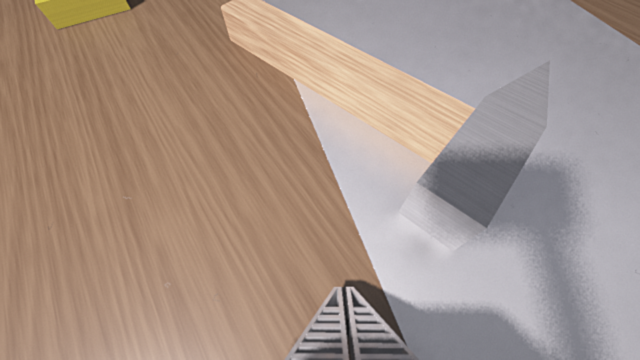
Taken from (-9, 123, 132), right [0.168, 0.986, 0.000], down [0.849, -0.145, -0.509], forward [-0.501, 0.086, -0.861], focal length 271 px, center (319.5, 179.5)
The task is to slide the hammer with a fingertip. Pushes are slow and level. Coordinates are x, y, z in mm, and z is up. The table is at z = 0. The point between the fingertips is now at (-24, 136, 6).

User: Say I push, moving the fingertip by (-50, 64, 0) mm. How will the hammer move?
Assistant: It slides along with almost no turn.

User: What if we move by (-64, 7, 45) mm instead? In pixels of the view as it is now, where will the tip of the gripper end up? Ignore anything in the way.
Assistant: (336, 110)

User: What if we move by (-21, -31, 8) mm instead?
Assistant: (265, 253)

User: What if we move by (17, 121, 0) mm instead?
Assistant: (618, 285)
